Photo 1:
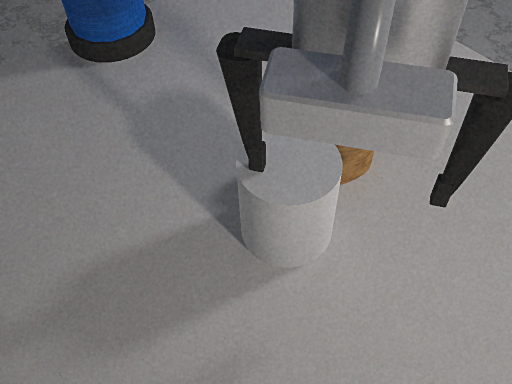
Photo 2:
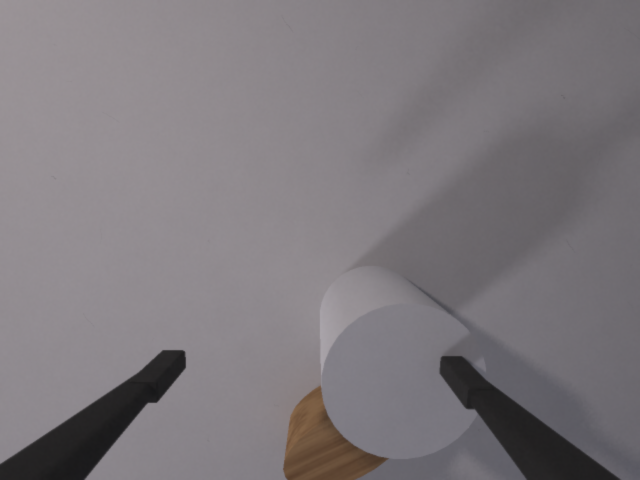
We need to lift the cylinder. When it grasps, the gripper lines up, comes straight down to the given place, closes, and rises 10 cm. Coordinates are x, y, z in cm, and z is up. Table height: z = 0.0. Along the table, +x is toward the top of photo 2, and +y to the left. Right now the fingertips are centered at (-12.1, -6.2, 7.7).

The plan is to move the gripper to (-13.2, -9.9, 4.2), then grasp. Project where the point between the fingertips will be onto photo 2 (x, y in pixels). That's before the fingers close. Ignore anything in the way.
(383, 347)

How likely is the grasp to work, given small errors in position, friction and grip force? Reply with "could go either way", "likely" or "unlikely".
likely
